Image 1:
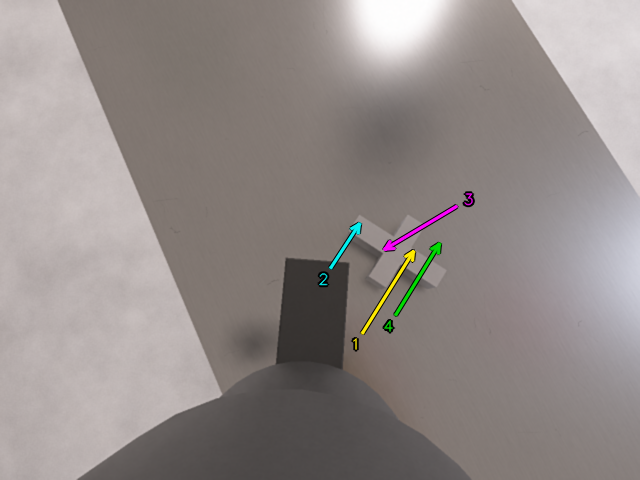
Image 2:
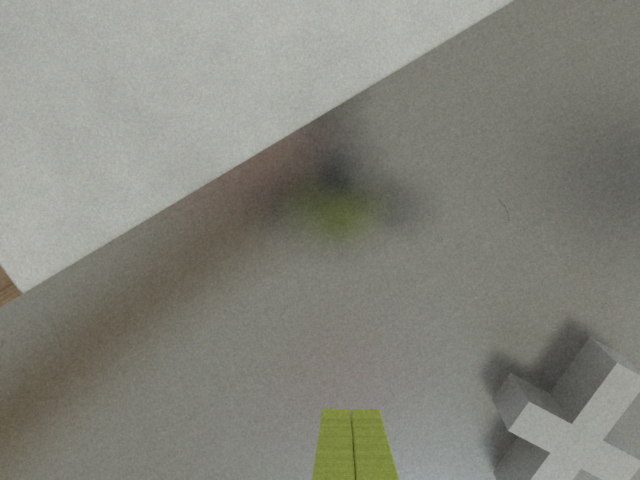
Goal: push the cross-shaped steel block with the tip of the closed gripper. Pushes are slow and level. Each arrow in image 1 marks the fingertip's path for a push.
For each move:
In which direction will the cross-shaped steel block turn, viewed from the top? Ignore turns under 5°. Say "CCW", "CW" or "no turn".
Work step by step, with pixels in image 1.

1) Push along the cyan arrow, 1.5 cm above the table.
Center of mass: [394, 252]
Path: [330, 267] to [359, 224]
Looking along the push, its line passes 3.5 cm left of the center of mass.
Pushing on the left turns it clockwise.
Answer: CW
